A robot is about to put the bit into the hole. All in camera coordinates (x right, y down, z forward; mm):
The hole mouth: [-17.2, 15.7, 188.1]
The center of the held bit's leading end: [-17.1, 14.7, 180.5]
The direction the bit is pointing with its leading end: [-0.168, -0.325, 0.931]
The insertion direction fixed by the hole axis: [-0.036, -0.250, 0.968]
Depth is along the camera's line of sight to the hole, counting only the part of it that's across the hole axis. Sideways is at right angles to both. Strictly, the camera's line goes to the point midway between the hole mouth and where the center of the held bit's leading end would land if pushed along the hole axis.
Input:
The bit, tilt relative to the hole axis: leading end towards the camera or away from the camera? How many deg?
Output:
3.4° towards
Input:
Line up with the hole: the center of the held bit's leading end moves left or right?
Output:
right
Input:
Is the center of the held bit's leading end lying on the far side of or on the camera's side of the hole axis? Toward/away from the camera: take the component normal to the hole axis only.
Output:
camera's side
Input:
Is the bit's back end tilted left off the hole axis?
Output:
no
